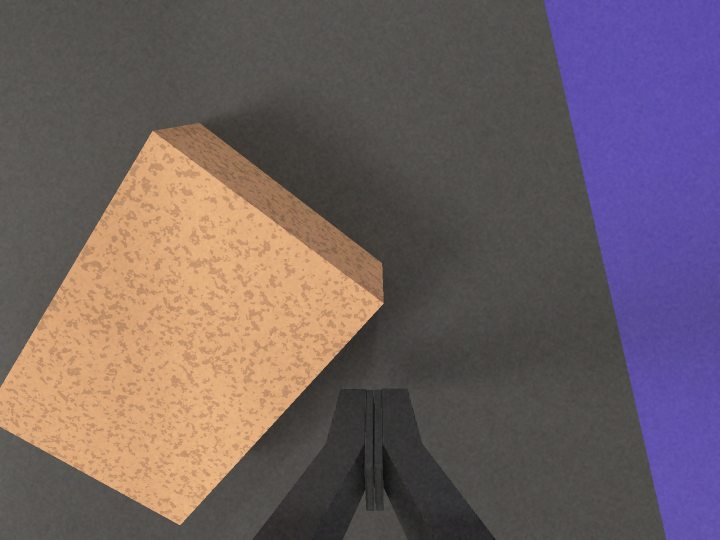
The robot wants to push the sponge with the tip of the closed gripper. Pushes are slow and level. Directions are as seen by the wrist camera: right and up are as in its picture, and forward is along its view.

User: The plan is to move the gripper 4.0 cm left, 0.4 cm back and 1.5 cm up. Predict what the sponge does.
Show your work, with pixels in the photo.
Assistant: The push goes from [374, 409] to [225, 359].
In the photo, it goes mostly left.
The center of mass is at [189, 337]. Projected to the push's height, it's at [184, 343].
The push's line passes through the center of mass.
Pushing left, through the center of mass, slides it with almost no turn.
Answer: It slides along with almost no turn.

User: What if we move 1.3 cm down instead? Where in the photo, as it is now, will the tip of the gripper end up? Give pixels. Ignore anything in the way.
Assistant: [374, 457]
